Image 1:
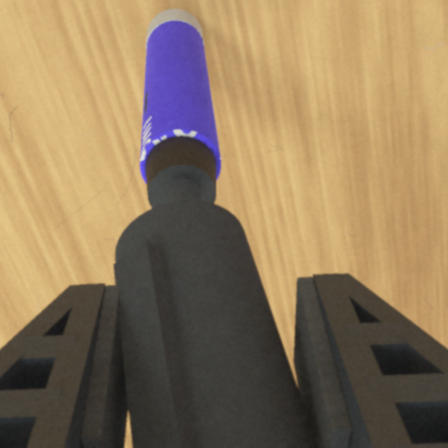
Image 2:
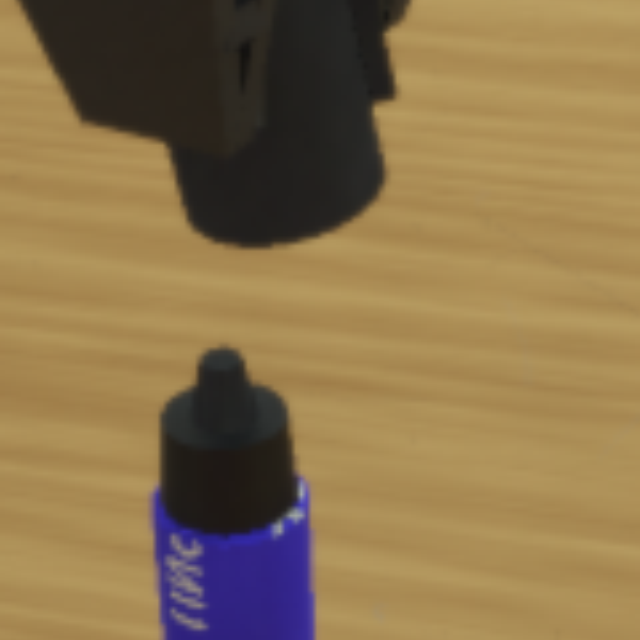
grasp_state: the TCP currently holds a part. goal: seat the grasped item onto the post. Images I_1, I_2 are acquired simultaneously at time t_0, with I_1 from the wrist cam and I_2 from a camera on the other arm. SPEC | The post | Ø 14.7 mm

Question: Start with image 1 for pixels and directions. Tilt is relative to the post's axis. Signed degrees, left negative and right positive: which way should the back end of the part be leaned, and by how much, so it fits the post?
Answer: -7°

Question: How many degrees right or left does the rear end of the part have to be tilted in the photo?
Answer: 7° left.

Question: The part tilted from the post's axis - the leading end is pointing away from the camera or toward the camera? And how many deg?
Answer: toward, 7 degrees

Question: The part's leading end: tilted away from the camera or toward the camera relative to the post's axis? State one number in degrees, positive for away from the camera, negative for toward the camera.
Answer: -7

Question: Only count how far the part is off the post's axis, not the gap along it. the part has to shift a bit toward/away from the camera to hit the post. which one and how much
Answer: away, 8.2 mm

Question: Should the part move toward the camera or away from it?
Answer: away

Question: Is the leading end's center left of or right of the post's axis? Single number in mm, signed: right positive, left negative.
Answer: -0.6

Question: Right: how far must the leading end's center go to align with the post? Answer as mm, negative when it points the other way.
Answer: 0.6
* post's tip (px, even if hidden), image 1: [183, 214]
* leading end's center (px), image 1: [180, 249]
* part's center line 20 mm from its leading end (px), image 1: [205, 360]
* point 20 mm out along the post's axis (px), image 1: [186, 287]
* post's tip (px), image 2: [221, 358]
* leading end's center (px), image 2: [285, 192]
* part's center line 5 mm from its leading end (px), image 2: [274, 148]
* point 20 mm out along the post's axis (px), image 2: [209, 186]
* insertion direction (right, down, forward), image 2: [0.04, 0.86, 0.51]
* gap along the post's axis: 20.8 mm
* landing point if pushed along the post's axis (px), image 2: [294, 374]
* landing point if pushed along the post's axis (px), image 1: [178, 176]
